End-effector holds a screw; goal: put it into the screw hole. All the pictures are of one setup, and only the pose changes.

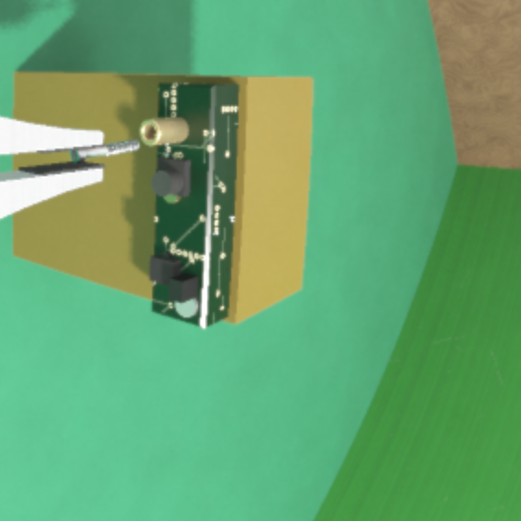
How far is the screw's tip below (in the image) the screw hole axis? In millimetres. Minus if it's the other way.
3.0
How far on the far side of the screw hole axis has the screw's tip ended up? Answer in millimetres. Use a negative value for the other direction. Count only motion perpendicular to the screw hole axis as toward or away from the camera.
-1.4
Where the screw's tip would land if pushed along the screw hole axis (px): [153, 142]

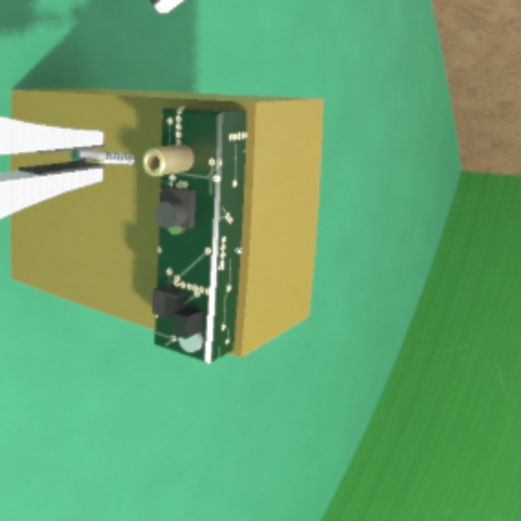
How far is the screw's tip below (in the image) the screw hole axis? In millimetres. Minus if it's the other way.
-1.6
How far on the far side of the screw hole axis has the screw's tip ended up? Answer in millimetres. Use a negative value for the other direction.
7.3
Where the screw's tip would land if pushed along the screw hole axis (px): [131, 159]

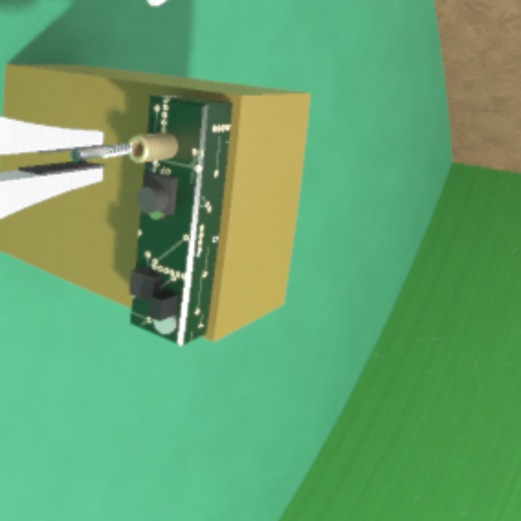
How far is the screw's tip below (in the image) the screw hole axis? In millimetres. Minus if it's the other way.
-0.4
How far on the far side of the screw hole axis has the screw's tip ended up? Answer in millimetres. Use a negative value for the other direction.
1.7
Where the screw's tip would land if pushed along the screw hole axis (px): [131, 148]
